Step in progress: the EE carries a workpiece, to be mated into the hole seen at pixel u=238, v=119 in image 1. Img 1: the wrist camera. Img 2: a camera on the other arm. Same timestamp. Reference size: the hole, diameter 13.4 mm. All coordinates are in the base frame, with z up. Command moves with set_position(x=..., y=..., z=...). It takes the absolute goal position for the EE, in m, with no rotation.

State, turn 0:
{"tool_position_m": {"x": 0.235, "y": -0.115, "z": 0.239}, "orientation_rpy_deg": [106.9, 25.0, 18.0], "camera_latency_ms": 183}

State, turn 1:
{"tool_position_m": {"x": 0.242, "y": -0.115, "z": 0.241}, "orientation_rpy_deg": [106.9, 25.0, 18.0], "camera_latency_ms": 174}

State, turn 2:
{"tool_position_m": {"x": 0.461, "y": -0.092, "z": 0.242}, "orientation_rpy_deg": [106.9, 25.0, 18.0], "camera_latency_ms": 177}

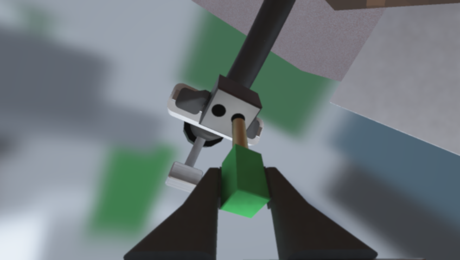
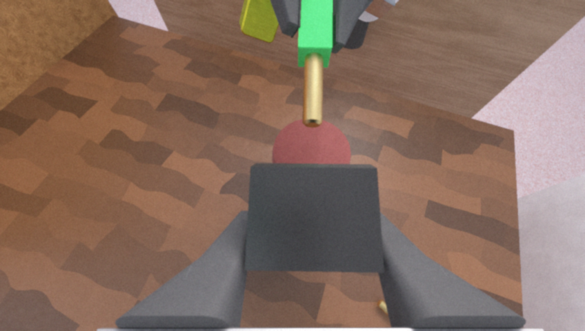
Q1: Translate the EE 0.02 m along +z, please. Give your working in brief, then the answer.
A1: Now at {"x": 0.461, "y": -0.092, "z": 0.242}
Move by {"x": 0.000, "y": 0.000, "z": 0.020}
x: 0.461 + 0.000 = 0.461
y: -0.092 + 0.000 = -0.092
z: 0.242 + 0.020 = 0.262
So: set_position(x=0.461, y=-0.092, z=0.262)
